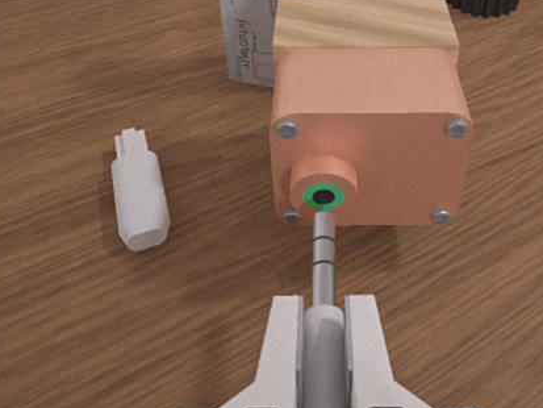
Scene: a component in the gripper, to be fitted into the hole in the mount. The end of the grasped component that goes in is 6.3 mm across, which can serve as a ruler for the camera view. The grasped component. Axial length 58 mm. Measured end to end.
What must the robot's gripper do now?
It's lined up and straight, so slide it straight in.

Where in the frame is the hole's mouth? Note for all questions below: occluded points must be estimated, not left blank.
(323, 196)

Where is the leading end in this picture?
(323, 216)

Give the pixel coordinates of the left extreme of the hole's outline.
(311, 196)

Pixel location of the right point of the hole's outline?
(335, 196)

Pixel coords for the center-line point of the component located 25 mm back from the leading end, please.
(323, 296)

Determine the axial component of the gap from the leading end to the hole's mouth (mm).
7

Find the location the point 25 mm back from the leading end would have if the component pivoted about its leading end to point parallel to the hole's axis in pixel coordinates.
(323, 296)

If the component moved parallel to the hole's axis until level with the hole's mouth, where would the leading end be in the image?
(323, 196)

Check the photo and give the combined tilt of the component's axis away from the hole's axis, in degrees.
0
